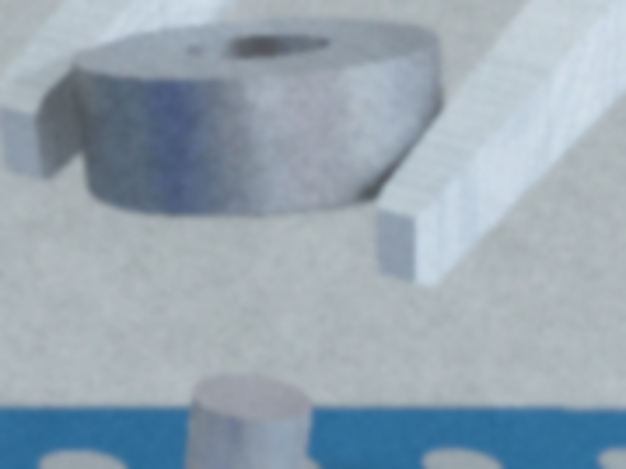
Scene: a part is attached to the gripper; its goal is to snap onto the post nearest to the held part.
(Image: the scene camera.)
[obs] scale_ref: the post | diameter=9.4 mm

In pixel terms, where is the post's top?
[252, 397]
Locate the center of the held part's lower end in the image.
[269, 178]
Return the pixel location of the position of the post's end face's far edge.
[254, 375]
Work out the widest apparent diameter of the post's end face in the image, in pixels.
119
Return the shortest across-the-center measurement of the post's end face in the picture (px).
44
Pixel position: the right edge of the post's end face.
[311, 403]
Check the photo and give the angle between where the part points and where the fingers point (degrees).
71
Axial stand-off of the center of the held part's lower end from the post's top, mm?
18.1 mm
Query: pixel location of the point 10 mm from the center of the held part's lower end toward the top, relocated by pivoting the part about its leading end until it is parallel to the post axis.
[282, 50]
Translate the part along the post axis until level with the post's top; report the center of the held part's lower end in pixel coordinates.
[246, 397]
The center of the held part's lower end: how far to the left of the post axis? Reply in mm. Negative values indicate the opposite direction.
0.4
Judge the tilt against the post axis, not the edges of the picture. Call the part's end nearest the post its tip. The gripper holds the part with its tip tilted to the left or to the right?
The tip is tilted to the right.
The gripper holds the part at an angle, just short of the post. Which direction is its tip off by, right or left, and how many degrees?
Right, 11 degrees
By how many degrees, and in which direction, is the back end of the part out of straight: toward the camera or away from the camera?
6°, away from the camera
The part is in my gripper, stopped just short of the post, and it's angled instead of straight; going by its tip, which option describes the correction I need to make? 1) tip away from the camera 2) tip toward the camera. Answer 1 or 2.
1
